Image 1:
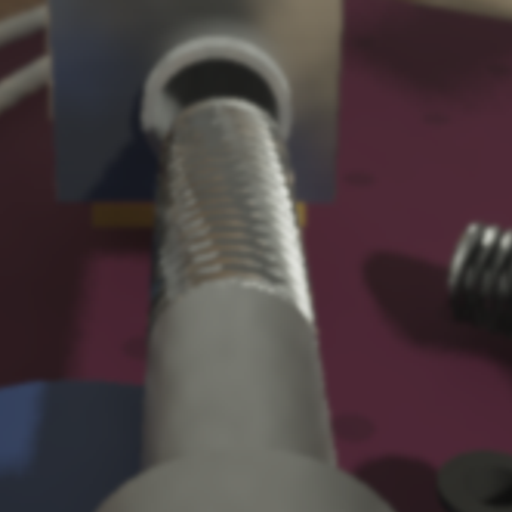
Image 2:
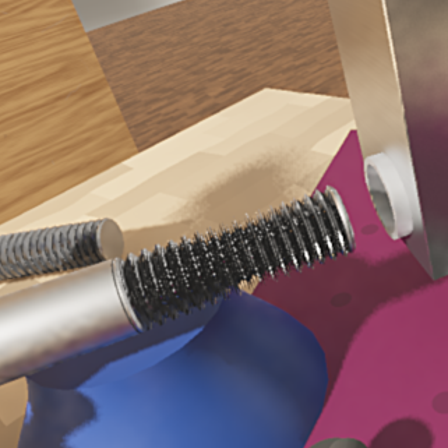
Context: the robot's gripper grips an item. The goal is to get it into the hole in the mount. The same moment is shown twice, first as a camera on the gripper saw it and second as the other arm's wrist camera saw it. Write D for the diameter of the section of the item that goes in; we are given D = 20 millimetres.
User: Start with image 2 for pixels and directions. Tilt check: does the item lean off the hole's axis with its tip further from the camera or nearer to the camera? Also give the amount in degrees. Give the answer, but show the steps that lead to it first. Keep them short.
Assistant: Tip at (343, 219)
50 mm back along its center line: (152, 286)
If it were straight, that would be at (153, 287)
The difference has a component of 0.3 px nearer to the camera
At about 0.7 px/mm, that's 0.3 / 0.7 = 0.4 mm
Its back end leans asin(0.4 / 50) = 0° that way
Final answer: 0 degrees
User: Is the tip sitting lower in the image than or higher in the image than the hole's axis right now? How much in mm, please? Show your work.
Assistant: Tip at (343, 219), hole at (380, 198)
Gap along the axis ≈ 11.7 mm
Pushed straight in, it lands at (382, 204)
Its miss has a component of 6.5 px toward the bottom of the picture
Scale that way ≈ 3.6 px/mm
Offset = 6.5 / 3.6 = 1.8 mm
Final answer: lower, 1.8 mm
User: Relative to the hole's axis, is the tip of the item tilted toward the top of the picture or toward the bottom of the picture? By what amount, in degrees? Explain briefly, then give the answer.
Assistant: Tip at (343, 219)
50 mm back along its center line: (152, 286)
If it were straight, that would be at (153, 287)
The difference has a component of 0.5 px toward the top of the picture
At about 4.04 px/mm, that's 0.5 / 4.04 = 0.1 mm
Its back end leans asin(0.1 / 50) = 0° that way
Final answer: 0 degrees
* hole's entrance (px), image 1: (216, 116)
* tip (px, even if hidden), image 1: (223, 155)
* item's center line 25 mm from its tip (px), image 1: (226, 231)
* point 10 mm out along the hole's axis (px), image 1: (217, 142)
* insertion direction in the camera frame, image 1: [0.02, -0.36, 0.93]
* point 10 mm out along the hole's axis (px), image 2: (346, 210)
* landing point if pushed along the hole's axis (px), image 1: (222, 125)
